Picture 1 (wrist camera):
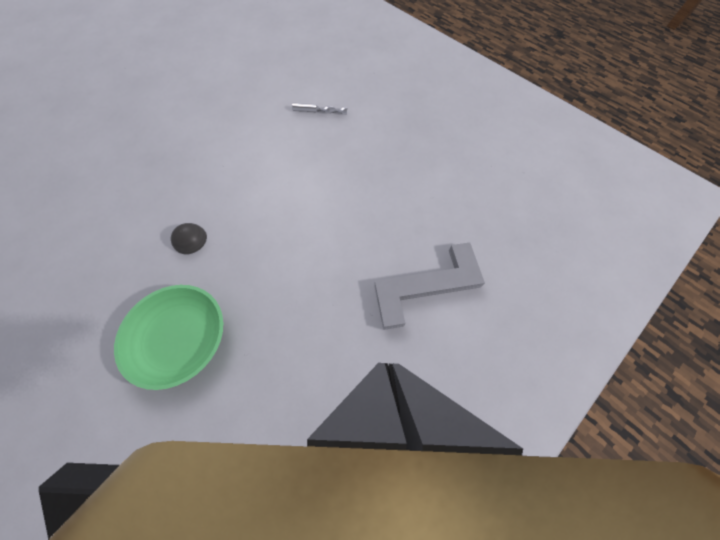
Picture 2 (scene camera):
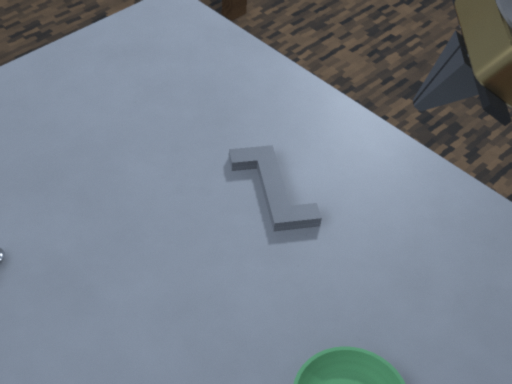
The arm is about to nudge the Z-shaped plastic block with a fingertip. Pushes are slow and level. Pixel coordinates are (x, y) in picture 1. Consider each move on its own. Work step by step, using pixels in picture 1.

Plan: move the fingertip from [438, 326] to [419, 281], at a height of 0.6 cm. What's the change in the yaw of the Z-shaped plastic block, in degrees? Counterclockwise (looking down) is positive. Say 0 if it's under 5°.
Center of mass: [428, 284]
Looking along the push, its line passes 0.7 cm left of the center of mass.
Pushing on the left turns it clockwise.
Answer: -15

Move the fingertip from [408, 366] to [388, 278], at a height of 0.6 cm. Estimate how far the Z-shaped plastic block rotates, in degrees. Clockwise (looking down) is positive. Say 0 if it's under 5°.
Center of mass: [428, 284]
Looking along the push, its line passes 3.5 cm left of the center of mass.
Pushing on the left turns it clockwise.
Answer: 33

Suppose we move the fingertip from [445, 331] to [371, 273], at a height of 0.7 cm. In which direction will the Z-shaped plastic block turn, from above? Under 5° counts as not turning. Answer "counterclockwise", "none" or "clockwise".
Center of mass: [428, 284]
Looking along the push, its line passes 2.7 cm left of the center of mass.
Pushing on the left turns it clockwise.
Answer: clockwise
